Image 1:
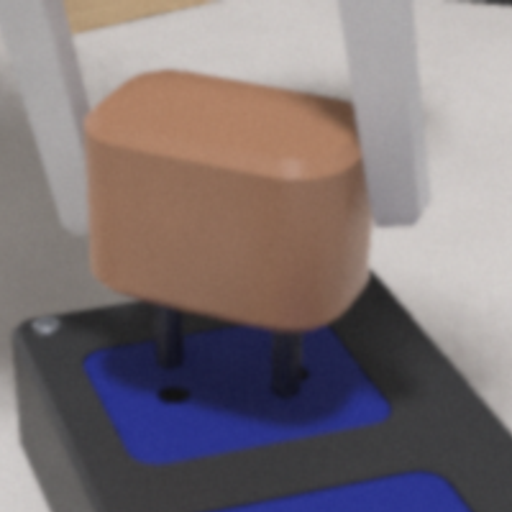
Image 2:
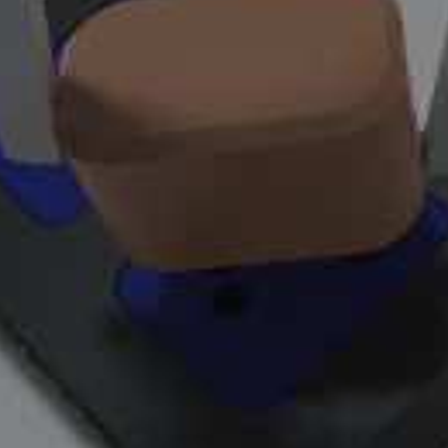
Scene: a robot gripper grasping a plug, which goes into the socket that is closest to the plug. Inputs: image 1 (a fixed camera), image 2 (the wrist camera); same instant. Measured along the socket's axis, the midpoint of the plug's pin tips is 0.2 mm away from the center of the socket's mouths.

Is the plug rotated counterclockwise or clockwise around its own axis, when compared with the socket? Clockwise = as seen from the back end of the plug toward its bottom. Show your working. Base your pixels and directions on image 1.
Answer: Across its bottom, its midline runs from (157, 361) to (298, 396)
Matched to the socket, that would run from (153, 391) to (298, 364)
So it's rolled about 44° clockwise
=> Clockwise
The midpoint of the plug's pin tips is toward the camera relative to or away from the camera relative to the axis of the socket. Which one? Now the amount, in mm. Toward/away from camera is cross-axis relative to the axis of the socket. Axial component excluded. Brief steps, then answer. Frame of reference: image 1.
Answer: Image 1: bottom at (226, 378), socket at (234, 384)
Image 2: bottom at (291, 256), socket at (281, 253)
Let g be the gap along the axis, d the offset away from image 1's camera, and s the offset to the right in image 1
s ≈ -1.1 mm
In image 1 it looks 0.9 mm out along the axis: 0.84 g + 0.54 d = 0.9
In image 2 it looks -0.9 mm out along the axis: 0.55 g - 0.83 d - 0.09 s = -0.9
Solving: g = 0.2 mm, d = 1.3 mm
=> Away, 1.3 mm
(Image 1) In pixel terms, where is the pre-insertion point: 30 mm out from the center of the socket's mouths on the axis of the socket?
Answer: (238, 199)
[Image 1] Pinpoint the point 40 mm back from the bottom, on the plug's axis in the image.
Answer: (230, 124)
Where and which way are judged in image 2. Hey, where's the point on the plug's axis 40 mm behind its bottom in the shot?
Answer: (223, 62)
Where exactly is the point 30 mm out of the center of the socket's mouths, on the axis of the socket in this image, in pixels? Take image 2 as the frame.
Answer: (230, 118)
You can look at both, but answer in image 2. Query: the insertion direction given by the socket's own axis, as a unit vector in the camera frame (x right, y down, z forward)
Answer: [0.22, 0.53, 0.82]
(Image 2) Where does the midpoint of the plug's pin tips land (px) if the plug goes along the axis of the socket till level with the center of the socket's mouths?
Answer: (292, 257)
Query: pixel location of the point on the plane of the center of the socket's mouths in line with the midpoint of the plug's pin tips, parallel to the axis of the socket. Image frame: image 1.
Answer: (226, 379)
